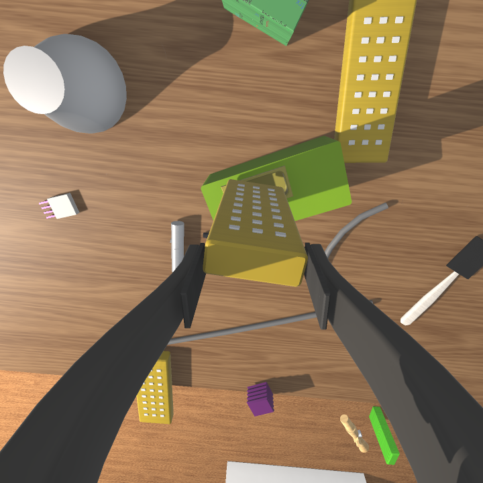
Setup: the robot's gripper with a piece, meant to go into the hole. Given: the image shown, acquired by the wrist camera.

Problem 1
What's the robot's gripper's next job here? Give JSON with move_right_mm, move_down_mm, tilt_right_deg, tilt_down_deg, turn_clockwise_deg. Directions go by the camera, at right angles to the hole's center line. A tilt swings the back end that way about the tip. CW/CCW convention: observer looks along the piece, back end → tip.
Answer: {"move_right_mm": 2.3, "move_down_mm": -0.9, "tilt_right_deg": 0, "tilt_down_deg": 0, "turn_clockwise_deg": -27}
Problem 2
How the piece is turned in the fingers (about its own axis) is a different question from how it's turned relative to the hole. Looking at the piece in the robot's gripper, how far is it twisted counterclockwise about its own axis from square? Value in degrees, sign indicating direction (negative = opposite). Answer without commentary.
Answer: -10
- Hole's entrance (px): (257,191)
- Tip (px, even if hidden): (254,193)
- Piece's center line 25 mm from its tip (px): (254,202)
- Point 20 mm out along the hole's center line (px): (257,198)
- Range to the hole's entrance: 24.0 cm
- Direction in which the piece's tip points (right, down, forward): [0.04, -0.41, 0.91]
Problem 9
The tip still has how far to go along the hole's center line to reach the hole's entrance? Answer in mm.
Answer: Hard to tell from nearly end-on: probably 0 to 15 mm. A look from the side would settle it.
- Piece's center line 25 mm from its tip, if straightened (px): (254,202)
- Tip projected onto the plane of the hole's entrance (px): (254,192)
